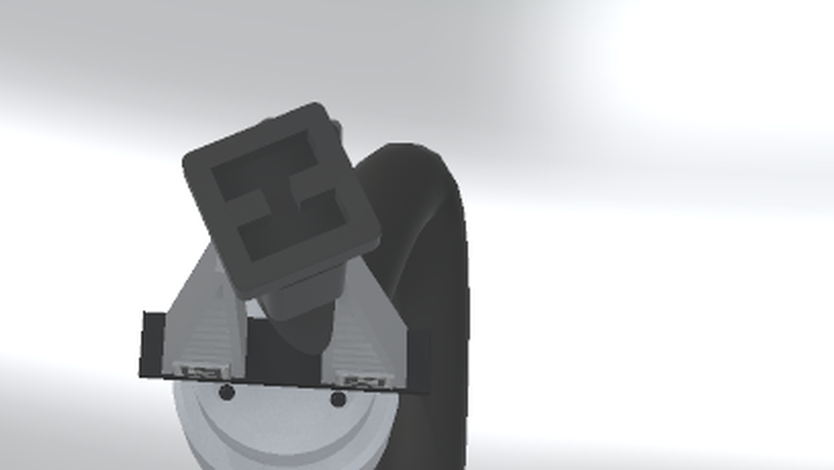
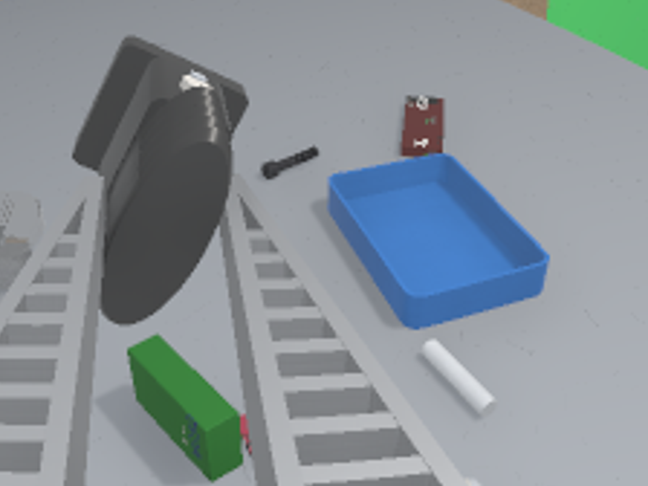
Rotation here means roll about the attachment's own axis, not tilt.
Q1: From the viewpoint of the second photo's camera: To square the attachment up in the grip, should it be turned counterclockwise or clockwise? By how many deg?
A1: 26 degrees counterclockwise
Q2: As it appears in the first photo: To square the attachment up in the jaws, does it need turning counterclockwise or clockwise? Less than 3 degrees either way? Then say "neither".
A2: clockwise
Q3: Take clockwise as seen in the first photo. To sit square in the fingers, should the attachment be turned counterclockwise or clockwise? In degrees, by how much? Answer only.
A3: 26 degrees clockwise
